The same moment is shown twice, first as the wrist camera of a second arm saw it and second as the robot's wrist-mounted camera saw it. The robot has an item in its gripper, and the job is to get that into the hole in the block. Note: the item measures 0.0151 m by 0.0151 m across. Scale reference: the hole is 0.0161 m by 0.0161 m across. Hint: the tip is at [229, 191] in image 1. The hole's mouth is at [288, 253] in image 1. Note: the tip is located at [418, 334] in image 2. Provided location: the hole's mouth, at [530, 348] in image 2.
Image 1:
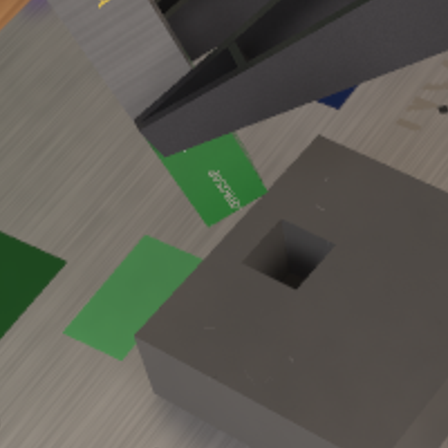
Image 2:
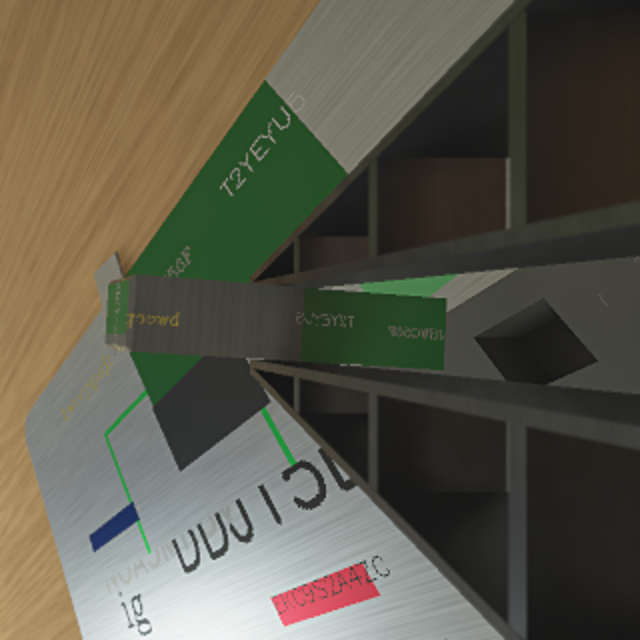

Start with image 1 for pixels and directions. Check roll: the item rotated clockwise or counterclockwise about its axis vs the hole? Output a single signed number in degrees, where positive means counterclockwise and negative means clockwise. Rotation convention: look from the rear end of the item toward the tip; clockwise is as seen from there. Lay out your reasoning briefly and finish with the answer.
Across its tip, its midline runs from [203, 206] to [255, 175]
Matched to the hole, that would run from [213, 214] to [245, 168]
So it's rolled about 34° clockwise
So: -34
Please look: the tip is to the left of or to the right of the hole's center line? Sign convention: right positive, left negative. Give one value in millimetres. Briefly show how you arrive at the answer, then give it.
Tip at [229, 191], hole at [288, 253]
Gap along the axis ≈ 22.3 mm
Pushed straight in, it lands at [243, 258]
Its miss has a component of 44.7 px left
Scale that way ≈ 4.26 px/mm
Offset = 44.7 / 4.26 = 10.5 mm
So: -10.5
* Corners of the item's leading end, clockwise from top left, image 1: [195, 187], [245, 157], [264, 194], [212, 225]
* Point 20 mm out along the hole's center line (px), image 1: [278, 193]
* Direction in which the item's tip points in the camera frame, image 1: [0.36, 0.42, 0.83]
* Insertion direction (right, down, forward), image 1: [0.08, 0.49, 0.87]
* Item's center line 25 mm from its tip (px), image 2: [315, 327]
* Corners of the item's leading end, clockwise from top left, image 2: [396, 306], [446, 303], [443, 365], [393, 362]
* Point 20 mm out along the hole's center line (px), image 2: [477, 349]
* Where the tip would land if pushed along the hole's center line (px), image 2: [478, 333]
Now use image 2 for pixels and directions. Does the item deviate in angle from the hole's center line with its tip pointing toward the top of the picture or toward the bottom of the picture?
Down
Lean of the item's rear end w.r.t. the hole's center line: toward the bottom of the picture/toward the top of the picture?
Up
